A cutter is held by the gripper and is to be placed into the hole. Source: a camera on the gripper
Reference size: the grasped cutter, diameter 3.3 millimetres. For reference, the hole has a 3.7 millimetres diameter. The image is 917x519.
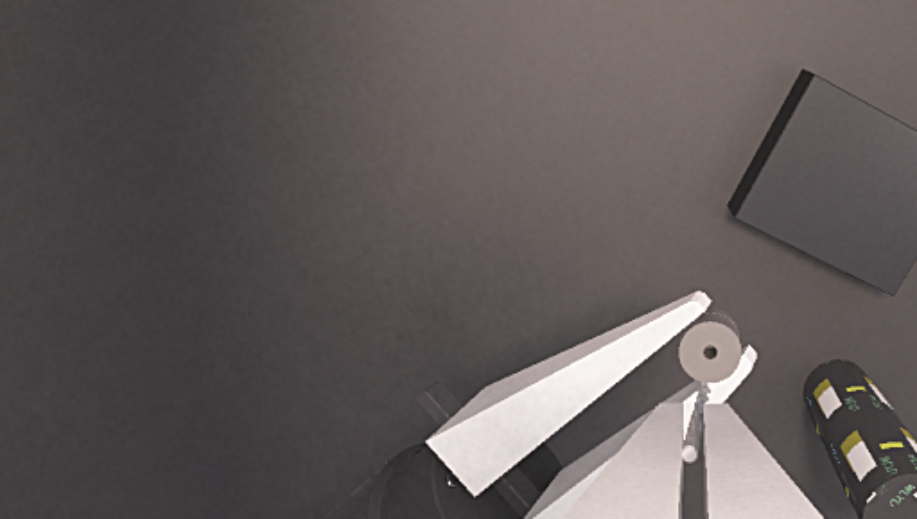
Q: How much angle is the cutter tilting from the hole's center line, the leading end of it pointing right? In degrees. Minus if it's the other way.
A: 2.8
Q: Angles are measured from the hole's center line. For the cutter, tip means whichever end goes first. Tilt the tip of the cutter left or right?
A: Left
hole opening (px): (710, 352)
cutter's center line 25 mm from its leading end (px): (699, 412)
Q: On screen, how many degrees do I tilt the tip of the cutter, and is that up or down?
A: 1.8°, up
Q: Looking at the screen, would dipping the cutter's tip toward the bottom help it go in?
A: No
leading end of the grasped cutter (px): (705, 387)
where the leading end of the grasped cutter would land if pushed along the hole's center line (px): (706, 366)
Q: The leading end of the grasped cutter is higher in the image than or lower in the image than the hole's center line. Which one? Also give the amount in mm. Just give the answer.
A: 3.8 mm lower
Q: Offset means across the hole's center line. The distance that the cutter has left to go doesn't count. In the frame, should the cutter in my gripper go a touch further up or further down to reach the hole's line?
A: up
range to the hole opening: 23.3 cm
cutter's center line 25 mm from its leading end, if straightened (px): (705, 416)
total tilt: 3.3 deg
